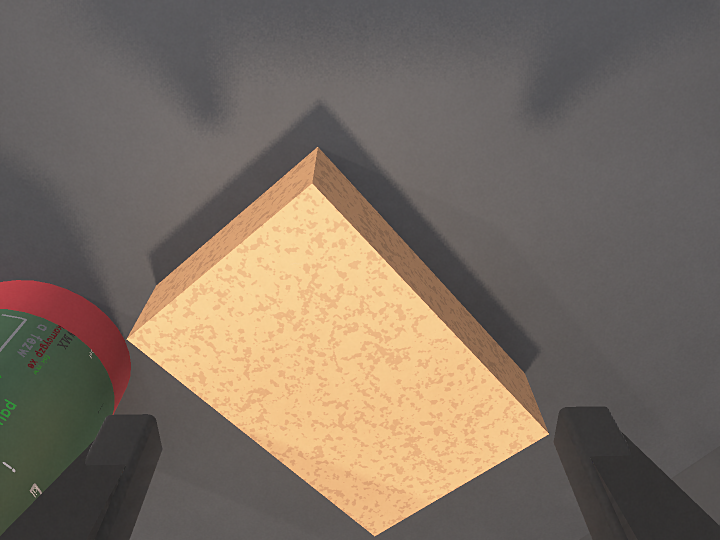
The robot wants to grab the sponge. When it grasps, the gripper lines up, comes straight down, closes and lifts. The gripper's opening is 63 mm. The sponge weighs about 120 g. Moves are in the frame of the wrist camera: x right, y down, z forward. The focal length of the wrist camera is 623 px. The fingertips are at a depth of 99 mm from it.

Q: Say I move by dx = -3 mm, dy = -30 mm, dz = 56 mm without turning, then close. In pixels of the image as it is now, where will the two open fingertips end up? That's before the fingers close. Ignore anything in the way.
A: (221, 253) and (474, 250)

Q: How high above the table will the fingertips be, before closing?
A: 12 mm

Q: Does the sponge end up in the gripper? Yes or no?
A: No
